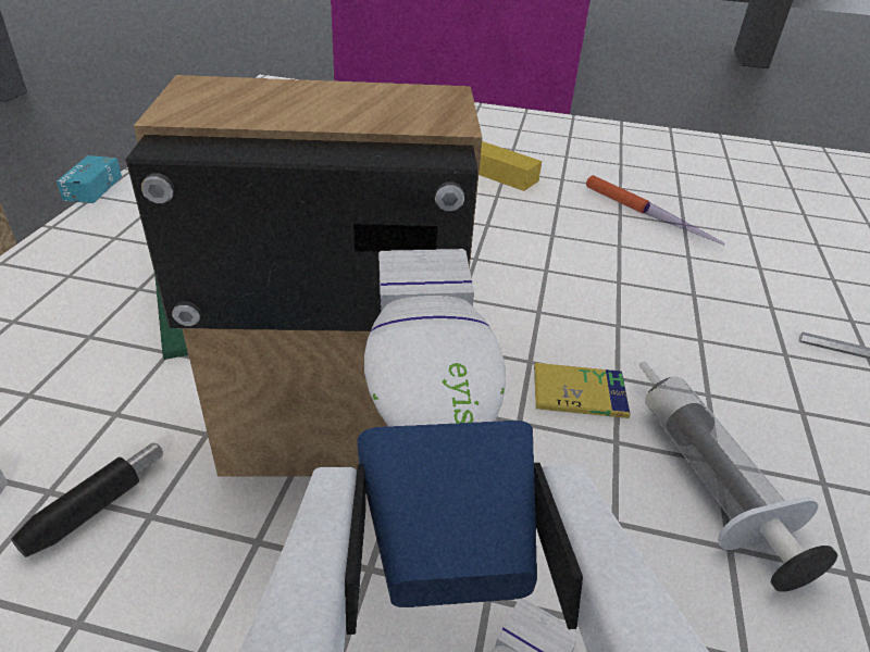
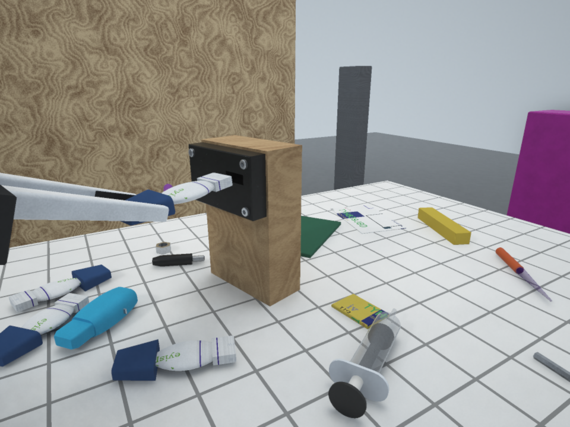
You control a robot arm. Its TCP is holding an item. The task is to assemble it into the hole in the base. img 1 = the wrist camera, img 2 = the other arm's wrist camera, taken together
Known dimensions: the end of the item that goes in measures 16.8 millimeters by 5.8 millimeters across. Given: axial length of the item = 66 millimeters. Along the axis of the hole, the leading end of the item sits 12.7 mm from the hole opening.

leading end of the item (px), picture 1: (421, 261)
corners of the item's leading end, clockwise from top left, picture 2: (214, 172), (231, 176), (232, 184), (215, 181)
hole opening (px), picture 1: (395, 238)
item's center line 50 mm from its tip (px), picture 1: (449, 478)
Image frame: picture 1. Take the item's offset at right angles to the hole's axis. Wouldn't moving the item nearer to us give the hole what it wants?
No
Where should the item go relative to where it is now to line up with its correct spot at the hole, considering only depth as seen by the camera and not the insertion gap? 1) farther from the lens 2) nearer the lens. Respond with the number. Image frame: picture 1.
1
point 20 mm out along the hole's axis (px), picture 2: (208, 183)
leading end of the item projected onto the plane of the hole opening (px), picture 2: (239, 175)
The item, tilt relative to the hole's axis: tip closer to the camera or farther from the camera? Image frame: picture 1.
closer
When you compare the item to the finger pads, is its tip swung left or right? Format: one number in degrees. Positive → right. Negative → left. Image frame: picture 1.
-3
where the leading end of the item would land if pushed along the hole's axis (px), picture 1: (420, 228)
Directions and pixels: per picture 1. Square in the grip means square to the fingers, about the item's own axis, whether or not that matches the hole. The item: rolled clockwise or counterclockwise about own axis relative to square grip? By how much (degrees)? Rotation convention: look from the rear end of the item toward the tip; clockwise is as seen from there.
0 degrees
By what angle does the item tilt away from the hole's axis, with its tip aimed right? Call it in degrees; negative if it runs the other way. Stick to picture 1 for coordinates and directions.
-3
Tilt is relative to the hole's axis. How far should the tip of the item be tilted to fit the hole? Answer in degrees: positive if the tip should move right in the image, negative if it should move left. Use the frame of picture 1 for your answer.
+3°
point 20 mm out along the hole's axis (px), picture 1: (394, 293)
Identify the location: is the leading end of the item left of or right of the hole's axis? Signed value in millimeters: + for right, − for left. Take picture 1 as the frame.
+5.3
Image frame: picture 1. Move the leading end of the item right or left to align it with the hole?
left
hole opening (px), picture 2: (234, 177)
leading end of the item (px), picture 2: (223, 178)
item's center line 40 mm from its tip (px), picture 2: (167, 199)
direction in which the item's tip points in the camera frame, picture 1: [-0.09, -0.69, 0.72]
